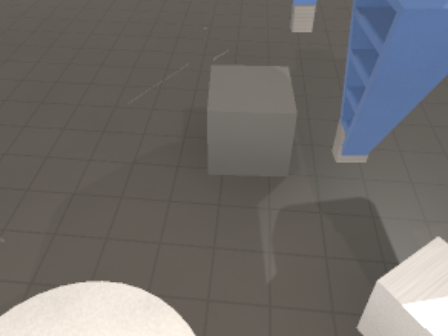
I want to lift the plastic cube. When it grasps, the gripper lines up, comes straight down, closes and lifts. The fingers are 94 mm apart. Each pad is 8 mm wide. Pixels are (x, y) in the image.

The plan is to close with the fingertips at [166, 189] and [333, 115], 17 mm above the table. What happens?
A finger catches its edge, and pushes it aside.
